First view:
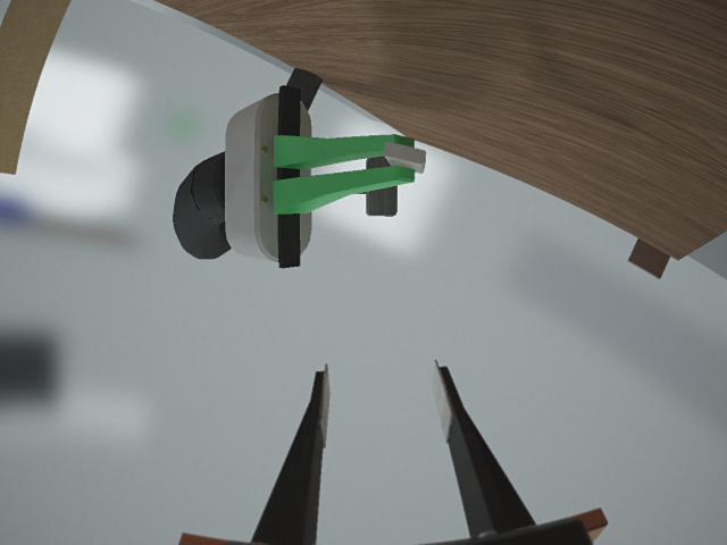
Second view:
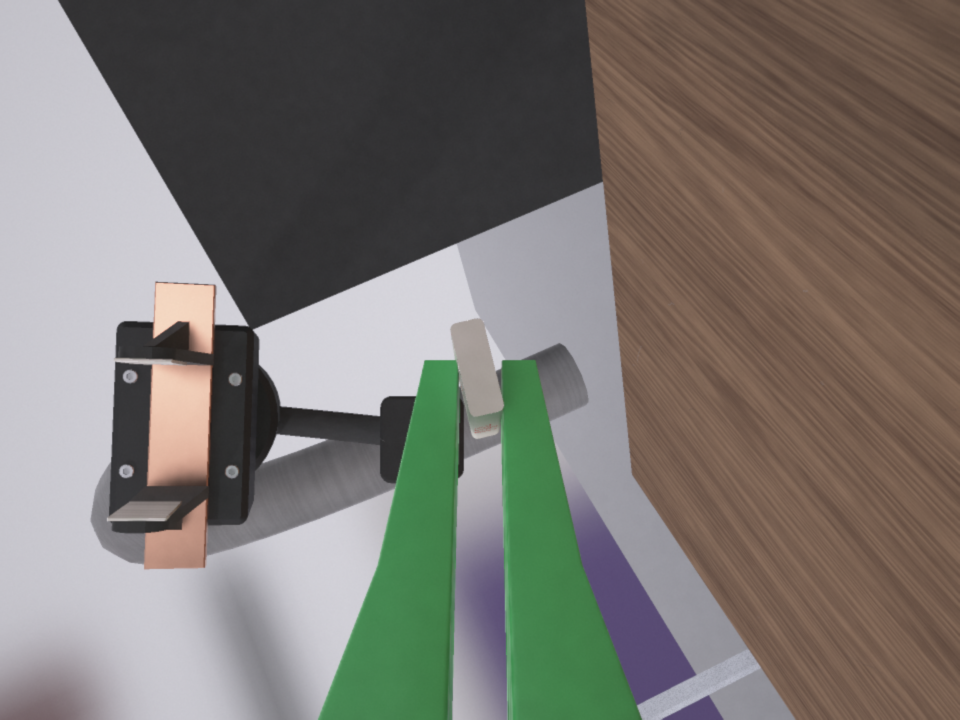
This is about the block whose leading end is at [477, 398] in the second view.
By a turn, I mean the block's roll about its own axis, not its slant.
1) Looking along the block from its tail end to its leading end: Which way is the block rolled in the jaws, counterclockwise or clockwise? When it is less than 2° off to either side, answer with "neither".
counterclockwise
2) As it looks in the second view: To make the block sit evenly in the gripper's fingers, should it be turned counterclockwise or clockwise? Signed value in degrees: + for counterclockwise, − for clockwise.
-13.4
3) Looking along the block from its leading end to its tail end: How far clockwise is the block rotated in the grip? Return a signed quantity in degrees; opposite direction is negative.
13.4
